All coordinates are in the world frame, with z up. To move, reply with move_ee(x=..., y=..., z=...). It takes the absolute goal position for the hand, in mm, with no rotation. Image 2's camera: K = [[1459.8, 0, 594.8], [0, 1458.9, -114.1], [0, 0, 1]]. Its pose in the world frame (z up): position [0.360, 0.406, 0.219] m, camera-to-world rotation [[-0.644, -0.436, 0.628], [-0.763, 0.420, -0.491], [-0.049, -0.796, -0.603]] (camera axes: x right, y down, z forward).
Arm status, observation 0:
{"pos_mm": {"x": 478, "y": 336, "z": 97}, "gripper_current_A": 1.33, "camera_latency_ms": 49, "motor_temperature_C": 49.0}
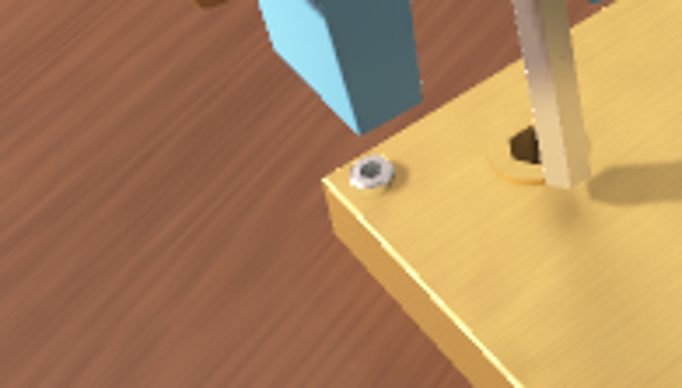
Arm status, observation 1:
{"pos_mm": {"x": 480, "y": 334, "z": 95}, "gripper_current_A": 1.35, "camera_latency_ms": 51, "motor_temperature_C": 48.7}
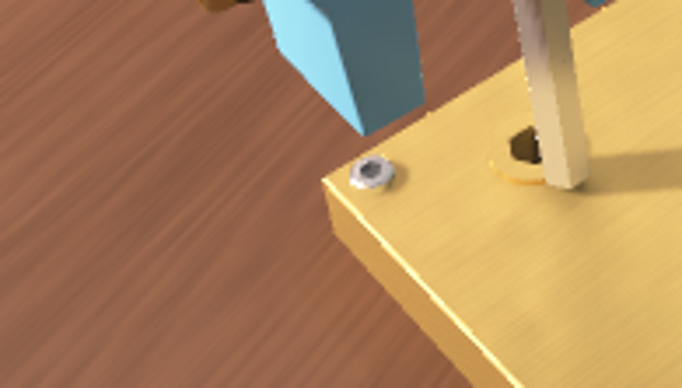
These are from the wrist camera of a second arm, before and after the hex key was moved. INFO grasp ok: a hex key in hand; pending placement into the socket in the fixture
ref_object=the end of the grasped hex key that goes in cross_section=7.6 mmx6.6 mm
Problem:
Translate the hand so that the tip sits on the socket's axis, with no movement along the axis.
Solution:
move_ee(x=488, y=334, z=95)
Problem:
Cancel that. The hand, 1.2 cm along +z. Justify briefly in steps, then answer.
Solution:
Now at {"x": 480, "y": 334, "z": 95}
Move by {"x": 0, "y": 0, "z": 12}
x: 480 + 0 = 480
y: 334 + 0 = 334
z: 95 + 12 = 107
=> move_ee(x=480, y=334, z=107)
